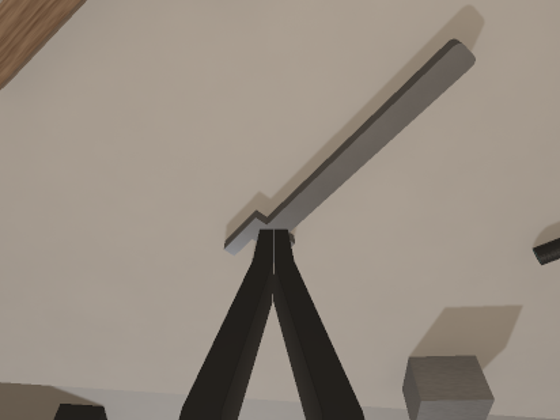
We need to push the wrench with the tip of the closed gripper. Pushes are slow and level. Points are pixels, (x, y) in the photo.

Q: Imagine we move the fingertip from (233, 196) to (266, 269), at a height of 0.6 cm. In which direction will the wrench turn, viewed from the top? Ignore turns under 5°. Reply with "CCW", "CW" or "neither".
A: CCW
